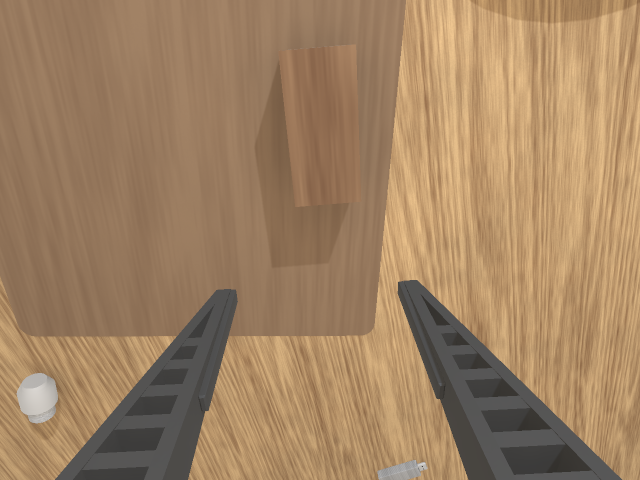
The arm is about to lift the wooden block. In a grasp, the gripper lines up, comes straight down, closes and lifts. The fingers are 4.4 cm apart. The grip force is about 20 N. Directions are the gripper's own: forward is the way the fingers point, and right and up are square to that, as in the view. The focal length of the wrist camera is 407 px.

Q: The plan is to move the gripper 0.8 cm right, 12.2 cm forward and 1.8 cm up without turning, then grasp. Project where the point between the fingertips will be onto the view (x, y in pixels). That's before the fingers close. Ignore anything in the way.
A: [325, 134]

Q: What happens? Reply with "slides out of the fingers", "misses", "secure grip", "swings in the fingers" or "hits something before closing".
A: secure grip

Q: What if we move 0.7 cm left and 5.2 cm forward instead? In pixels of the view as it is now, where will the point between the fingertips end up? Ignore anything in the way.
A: [295, 219]

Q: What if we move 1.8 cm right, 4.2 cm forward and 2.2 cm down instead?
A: [362, 277]

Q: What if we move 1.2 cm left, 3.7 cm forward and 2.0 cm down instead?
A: [284, 284]

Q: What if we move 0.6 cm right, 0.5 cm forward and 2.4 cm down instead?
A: [338, 347]
